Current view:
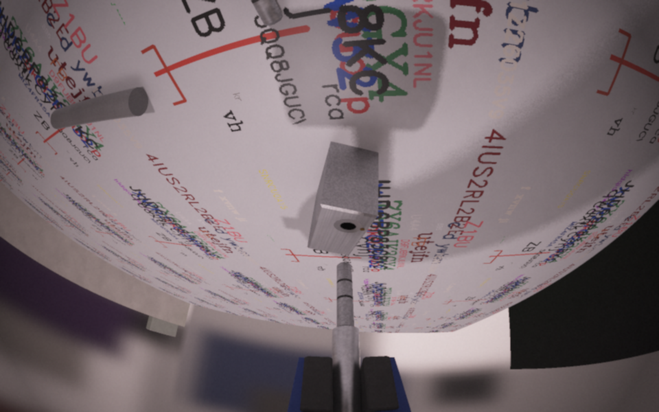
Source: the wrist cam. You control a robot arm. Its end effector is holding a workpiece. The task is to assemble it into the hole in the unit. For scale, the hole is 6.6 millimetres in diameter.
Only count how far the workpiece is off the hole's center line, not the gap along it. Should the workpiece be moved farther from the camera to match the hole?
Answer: No
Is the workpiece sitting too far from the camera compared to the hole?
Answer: Yes
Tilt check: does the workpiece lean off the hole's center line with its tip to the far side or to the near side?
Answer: far side
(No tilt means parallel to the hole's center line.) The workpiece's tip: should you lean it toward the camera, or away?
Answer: toward
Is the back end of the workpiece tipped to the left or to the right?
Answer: right
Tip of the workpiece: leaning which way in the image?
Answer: Left
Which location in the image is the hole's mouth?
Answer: (348, 226)
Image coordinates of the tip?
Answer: (344, 264)
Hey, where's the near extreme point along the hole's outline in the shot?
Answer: (348, 222)
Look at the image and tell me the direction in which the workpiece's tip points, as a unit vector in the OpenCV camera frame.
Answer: [0.01, -0.64, 0.77]
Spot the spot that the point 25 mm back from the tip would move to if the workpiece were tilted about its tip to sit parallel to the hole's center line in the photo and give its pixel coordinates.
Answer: (337, 323)
